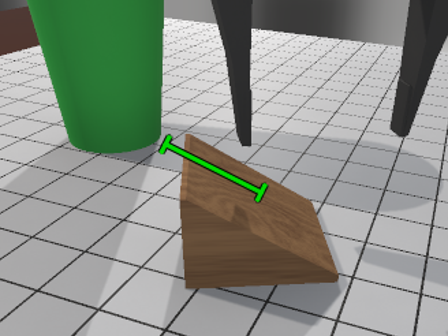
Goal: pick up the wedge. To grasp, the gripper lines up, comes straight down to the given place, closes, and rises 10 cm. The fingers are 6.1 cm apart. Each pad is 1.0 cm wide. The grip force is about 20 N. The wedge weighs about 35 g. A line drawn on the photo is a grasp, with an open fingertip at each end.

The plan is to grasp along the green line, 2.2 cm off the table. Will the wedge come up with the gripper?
No
